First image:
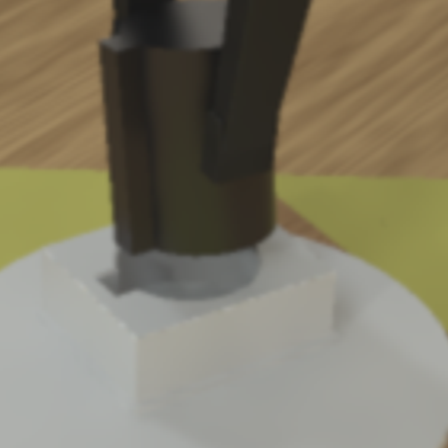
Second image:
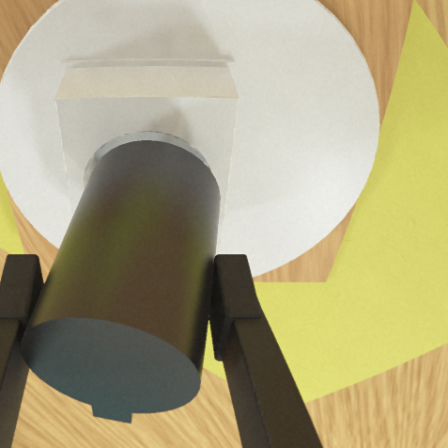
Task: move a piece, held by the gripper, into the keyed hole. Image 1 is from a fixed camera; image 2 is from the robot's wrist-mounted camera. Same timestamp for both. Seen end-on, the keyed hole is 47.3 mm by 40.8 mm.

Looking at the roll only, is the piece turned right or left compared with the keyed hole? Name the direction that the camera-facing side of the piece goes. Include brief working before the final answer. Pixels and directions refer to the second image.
Across its leading end, its midline runs from [90, 188] to [219, 206]
Matched to the keyed hole, that would run from [90, 190] to [219, 204]
So it's rolled about 2° right
So: right
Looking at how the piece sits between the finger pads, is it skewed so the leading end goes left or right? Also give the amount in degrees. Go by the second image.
12° right
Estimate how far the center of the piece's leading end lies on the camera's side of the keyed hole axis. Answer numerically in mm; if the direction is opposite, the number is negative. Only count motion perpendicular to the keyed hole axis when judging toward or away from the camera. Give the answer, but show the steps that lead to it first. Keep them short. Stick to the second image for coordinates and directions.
The second image: leading end at [154, 196], keyed hole at [148, 186]
The first image: leading end at [205, 225], keyed hole at [187, 258]
Let g be the gap along the axis, d the offset away from the second image's camera, and s the offset to the right in the second image
s ≈ 2.0 mm
In the second image it looks 3.0 mm out along the axis: 0.61 g + 0.79 d - 0.01 s = 3.0
In the first image it looks 9.7 mm out along the axis: 0.84 g - 0.29 d - 0.47 s = 9.7
Solving: g = 11.0 mm, d = -4.7 mm
So: 4.7
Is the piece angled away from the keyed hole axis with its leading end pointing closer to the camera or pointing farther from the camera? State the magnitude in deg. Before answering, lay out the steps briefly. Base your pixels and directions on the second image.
If it were straight, the piece would be seen about 39° from end-on
It's seen about 40° from end-on
Its back end leans 40 - 39 = 1° farther from the camera, so its leading end points closer to the camera
So: 1° closer
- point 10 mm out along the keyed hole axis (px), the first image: [188, 229]
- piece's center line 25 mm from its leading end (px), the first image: [201, 144]
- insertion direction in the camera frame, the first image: [0.02, 0.82, 0.57]
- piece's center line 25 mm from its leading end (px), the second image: [138, 255]
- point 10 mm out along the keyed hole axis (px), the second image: [147, 206]
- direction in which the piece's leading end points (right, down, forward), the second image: [0.20, -0.72, 0.66]
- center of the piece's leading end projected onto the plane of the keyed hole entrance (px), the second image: [154, 175]
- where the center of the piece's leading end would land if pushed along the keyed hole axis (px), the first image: [204, 257]
